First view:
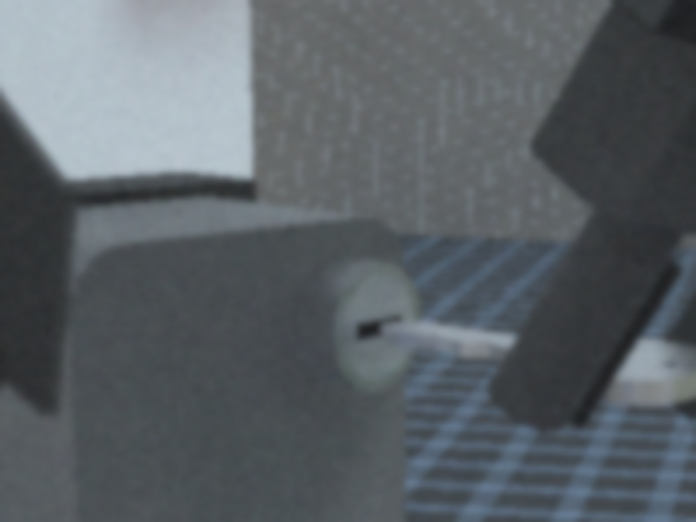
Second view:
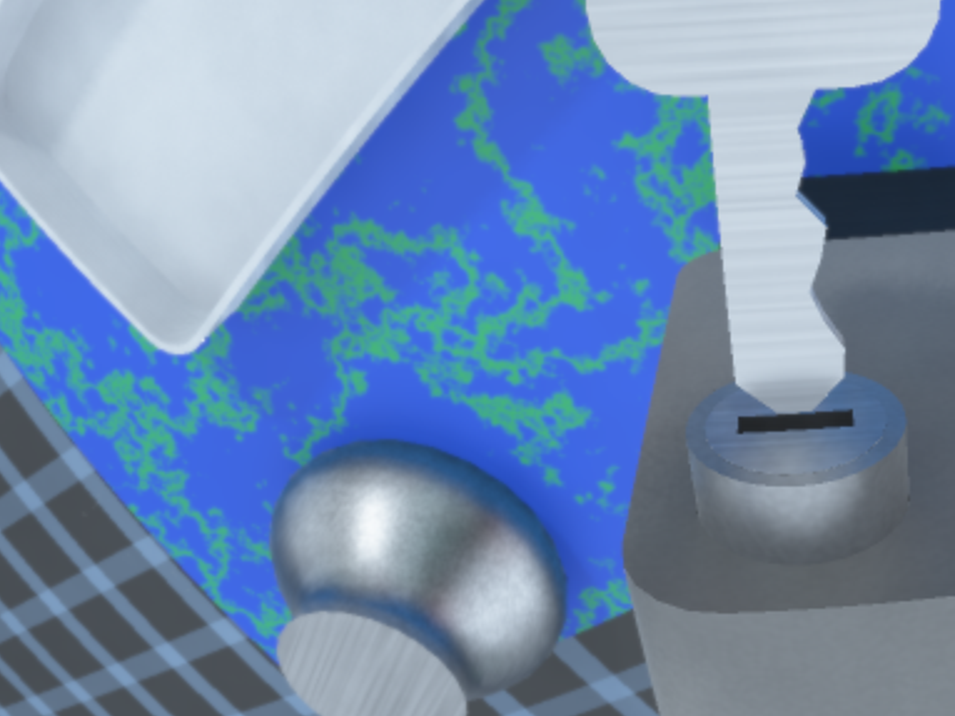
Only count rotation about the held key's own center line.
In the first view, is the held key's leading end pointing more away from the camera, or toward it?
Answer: away
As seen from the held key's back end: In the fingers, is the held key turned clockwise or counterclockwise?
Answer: counterclockwise
